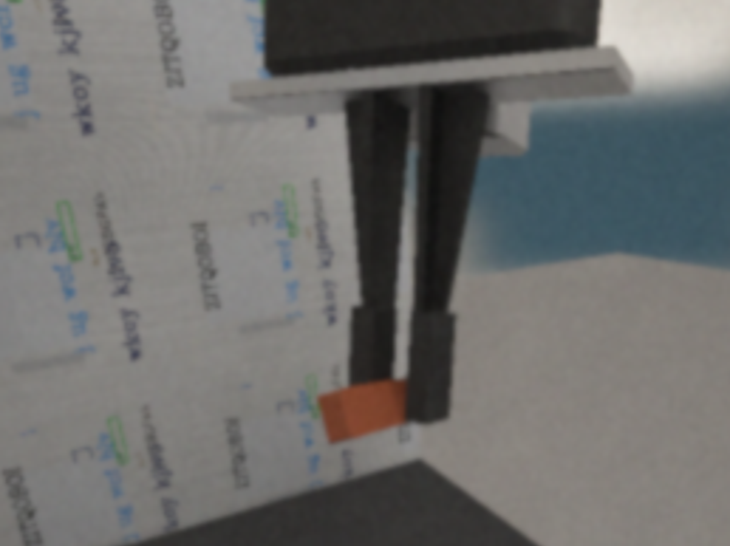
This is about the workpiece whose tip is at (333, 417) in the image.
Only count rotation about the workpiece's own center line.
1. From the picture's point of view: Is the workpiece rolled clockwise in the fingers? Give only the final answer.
no
